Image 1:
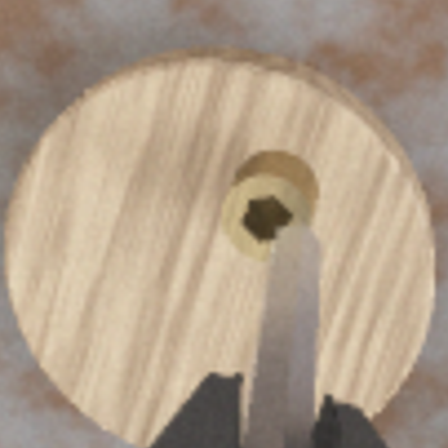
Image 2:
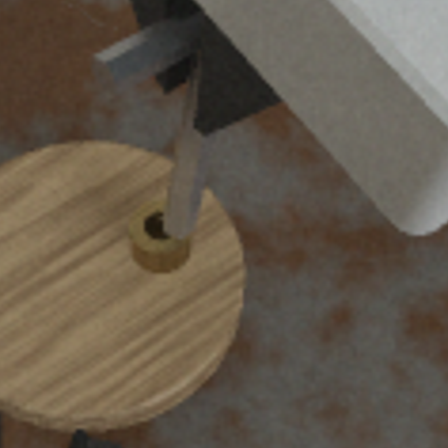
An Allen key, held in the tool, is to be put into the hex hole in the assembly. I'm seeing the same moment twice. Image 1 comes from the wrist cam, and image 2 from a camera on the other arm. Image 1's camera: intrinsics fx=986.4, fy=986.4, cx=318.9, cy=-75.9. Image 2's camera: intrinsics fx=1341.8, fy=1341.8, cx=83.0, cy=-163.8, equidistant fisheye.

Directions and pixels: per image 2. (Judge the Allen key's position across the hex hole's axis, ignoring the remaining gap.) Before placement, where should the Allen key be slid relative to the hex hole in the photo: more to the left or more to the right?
It should be slid more to the left.
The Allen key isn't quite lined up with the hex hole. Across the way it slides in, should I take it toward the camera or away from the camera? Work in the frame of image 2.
away
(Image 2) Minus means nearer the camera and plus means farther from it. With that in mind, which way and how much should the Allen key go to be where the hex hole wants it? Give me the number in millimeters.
+4.2 mm
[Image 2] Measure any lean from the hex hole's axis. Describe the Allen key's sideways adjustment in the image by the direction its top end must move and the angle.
Left, 6°
